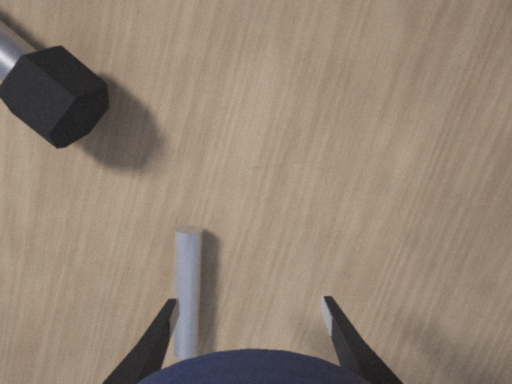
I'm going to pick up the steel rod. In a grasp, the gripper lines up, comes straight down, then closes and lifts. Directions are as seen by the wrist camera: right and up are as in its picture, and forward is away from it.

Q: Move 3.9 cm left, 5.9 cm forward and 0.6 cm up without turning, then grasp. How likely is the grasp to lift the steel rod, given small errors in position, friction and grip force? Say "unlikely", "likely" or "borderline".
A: borderline

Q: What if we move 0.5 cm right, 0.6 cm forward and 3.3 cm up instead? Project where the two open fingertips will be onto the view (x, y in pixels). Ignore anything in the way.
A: [192, 230] and [329, 229]

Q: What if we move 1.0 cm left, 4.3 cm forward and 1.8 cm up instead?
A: [178, 249] and [289, 248]
